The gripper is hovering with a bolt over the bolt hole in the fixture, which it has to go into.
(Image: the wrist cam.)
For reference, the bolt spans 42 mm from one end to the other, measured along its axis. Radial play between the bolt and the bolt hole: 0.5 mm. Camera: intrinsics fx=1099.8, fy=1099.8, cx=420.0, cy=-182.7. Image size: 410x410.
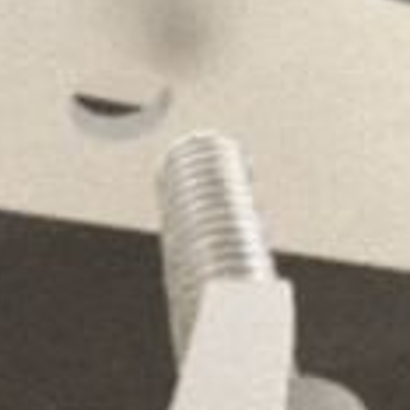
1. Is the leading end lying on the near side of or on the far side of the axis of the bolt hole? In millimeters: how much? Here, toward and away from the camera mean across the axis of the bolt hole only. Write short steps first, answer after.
Leading end at (201,164), bolt hole at (121,102)
Gap along the axis ≈ 10.6 mm
Pushed straight in, it lands at (190,99)
Its miss has a component of 10.0 px to the far side
Scale that way ≈ 7.05 px/mm
Offset = 10.0 / 7.05 = 1.4 mm
So: 1.4 mm to the far side

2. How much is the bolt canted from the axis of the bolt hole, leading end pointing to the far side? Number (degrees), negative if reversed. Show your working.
If it were straight, the bolt would be seen about 43° from end-on
It's seen about 43° from end-on
Its back end leans 43 - 43 = 0°
So: 0

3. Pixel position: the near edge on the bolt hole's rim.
(115,63)

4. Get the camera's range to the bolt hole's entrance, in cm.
13.1 cm

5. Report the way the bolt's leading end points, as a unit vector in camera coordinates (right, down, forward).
[-0.29, -0.42, 0.86]

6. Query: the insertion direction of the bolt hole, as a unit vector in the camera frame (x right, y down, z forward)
[-0.29, -0.42, 0.86]

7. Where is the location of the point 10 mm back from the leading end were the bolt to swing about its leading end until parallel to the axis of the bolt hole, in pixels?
(214,235)

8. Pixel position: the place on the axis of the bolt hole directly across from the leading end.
(127,169)
